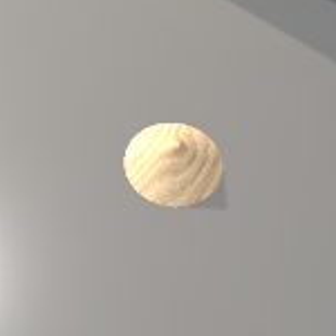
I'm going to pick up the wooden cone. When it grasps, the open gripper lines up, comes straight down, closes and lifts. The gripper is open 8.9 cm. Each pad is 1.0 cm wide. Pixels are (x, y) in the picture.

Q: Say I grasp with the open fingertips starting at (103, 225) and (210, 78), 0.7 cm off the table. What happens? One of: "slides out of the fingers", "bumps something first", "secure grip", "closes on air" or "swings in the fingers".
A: slides out of the fingers
